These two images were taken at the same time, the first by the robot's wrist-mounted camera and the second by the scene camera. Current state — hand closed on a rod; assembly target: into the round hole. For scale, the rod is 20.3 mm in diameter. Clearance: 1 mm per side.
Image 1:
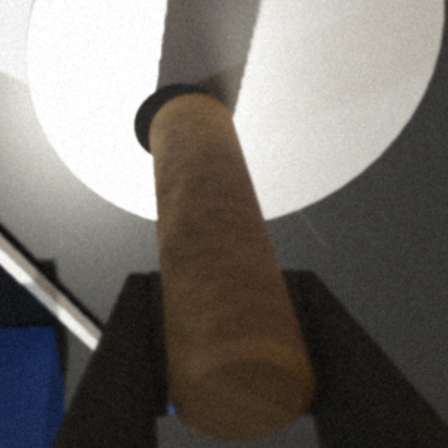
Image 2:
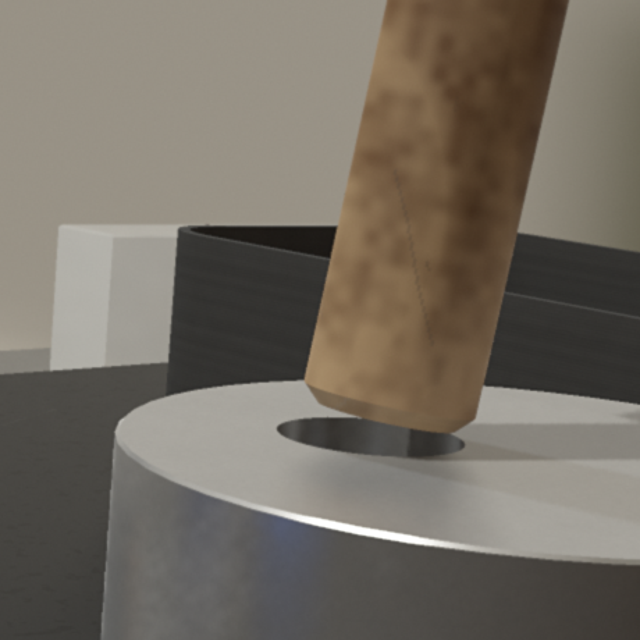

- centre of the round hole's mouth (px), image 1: x=178, y=124
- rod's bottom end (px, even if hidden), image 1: x=191, y=131
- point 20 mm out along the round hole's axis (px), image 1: x=184, y=174
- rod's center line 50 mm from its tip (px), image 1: x=213, y=245
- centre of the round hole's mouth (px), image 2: x=371, y=436
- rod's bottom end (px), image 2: x=386, y=416
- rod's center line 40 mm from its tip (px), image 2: x=461, y=76
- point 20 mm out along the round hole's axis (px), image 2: x=386, y=267
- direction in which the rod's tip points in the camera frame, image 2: [-0.22, 0.97, 0.07]
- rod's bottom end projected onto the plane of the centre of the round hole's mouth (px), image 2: x=384, y=441
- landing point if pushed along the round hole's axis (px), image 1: x=190, y=124
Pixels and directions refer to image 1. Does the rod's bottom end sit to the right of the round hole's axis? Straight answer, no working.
yes
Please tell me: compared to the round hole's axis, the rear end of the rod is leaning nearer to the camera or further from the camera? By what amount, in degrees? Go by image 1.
nearer, 9°
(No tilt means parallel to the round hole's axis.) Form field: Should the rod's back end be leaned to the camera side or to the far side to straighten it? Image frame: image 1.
The back end should be leaned 9° to the far side.
